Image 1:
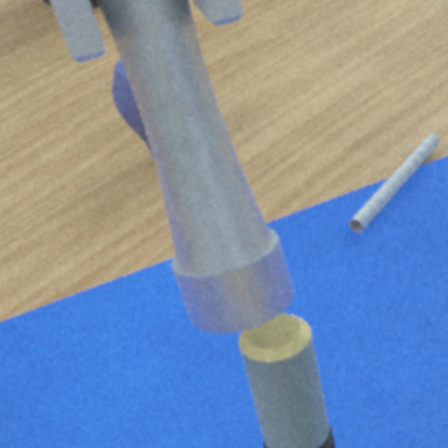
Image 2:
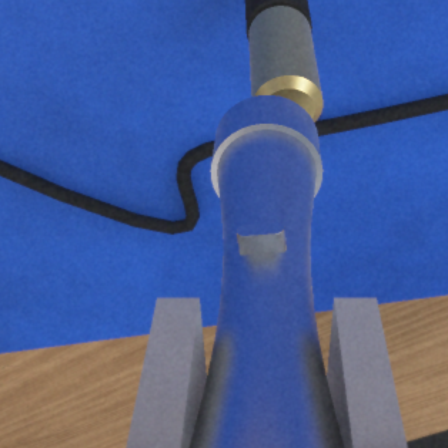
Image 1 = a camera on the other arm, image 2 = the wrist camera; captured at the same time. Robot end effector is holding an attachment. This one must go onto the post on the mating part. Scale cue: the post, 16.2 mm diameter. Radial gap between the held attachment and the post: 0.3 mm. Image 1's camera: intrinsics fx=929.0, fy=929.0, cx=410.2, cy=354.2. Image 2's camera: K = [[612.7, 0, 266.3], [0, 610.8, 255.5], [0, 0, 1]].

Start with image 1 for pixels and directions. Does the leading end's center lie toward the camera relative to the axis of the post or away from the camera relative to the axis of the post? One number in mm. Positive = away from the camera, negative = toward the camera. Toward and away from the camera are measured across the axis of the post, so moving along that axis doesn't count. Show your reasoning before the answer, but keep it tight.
Image 1: leading end at (243, 306), post at (273, 330)
Image 2: leading end at (266, 142), post at (288, 111)
Let g be the gap along the axis, d the offset away from image 1's camera, and s the offset to the right in image 1
s ≈ -5.1 mm
In image 1 it looks 6.2 mm out along the axis: 0.78 g + 0.62 d + 0.01 s = 6.2
In image 2 it looks 6.0 mm out along the axis: 0.6 g - 0.78 d + 0.17 s = 6.0
Solving: g = 9.3 mm, d = -1.6 mm
Final answer: -1.6
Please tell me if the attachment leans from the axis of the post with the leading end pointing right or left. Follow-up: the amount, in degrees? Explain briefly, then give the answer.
Leading end at (243, 306)
50 mm back along its center line: (166, 70)
If it were straight, that would be at (187, 83)
The difference has a component of 18.0 px left
At about 5.68 px/mm, that's 18.0 / 5.68 = 3.2 mm
Its back end leans asin(3.2 / 50) = 4° that way, so its leading end points right
Final answer: Right, 4°
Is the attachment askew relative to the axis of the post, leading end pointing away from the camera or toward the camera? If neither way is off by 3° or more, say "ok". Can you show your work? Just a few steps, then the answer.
Leading end at (243, 306)
50 mm back along its center line: (166, 70)
If it were straight, that would be at (187, 83)
The difference has a component of 21.9 px away from the camera
At about 2.31 px/mm, that's 21.9 / 2.31 = 9.5 mm
Its back end leans asin(9.5 / 50) = 11° that way, so its leading end points toward the camera
Final answer: Toward
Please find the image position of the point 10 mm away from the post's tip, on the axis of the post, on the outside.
(265, 294)
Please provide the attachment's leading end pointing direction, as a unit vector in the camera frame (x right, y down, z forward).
[0.18, 0.83, 0.52]
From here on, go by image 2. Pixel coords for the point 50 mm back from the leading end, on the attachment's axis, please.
(266, 299)
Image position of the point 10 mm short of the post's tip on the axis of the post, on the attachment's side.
(291, 140)
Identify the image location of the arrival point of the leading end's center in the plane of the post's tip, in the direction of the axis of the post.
(264, 116)
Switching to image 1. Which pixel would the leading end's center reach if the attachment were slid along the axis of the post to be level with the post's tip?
(251, 340)
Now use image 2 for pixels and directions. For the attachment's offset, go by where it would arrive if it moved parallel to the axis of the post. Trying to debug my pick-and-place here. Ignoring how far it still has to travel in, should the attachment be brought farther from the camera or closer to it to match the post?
Closer
